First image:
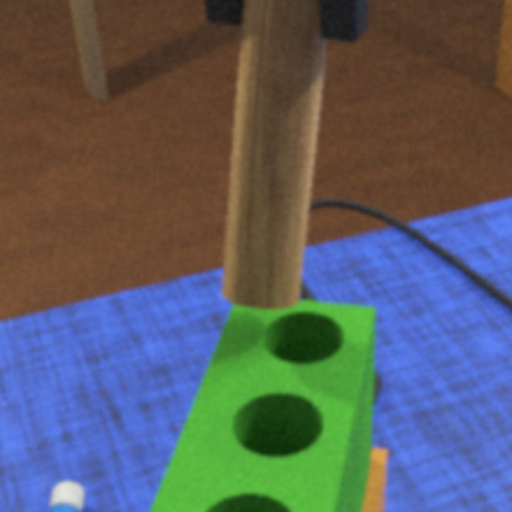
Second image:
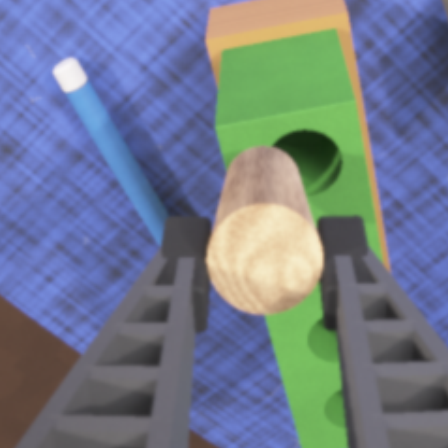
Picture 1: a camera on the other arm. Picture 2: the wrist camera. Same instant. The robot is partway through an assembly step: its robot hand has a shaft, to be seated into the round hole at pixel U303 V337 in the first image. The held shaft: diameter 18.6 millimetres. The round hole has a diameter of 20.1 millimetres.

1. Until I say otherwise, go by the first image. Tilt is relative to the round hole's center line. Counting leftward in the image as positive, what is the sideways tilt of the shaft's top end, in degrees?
-8°
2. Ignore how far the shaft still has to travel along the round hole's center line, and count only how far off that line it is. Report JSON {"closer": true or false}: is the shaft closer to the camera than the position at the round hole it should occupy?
{"closer": false}
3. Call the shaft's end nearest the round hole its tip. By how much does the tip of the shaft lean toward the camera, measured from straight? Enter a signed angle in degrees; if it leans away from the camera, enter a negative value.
19°
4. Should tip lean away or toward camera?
away
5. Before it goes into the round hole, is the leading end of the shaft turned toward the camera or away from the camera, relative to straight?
toward
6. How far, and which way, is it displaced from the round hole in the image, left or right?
10 mm left
